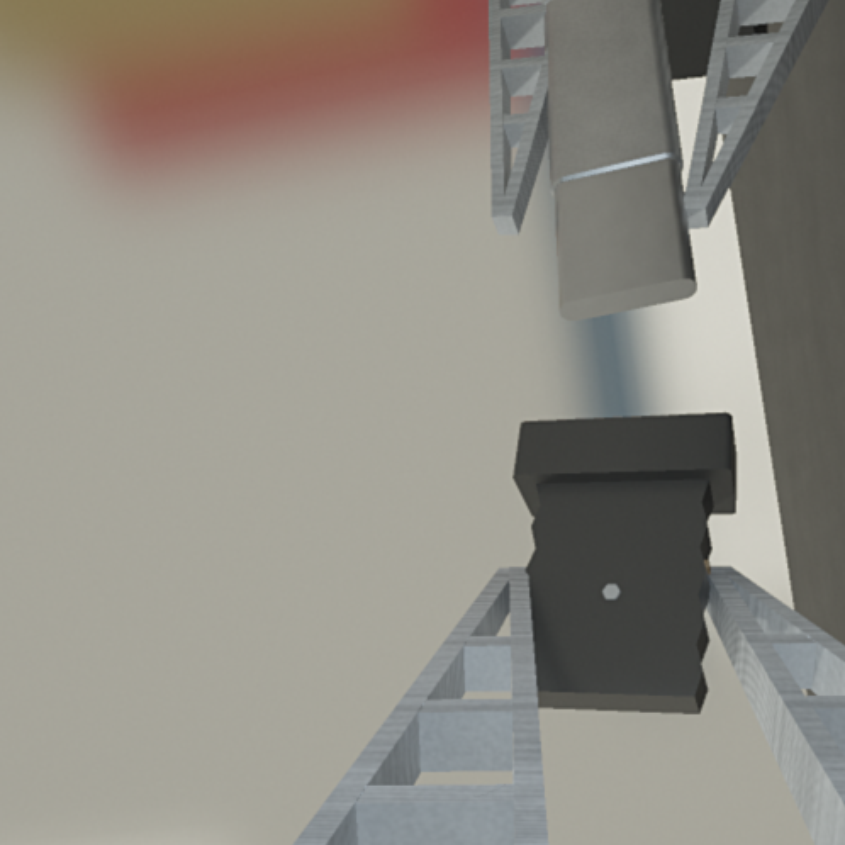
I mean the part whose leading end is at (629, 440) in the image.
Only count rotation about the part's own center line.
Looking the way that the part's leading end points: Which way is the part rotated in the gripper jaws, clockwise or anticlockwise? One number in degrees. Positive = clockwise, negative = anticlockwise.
-15
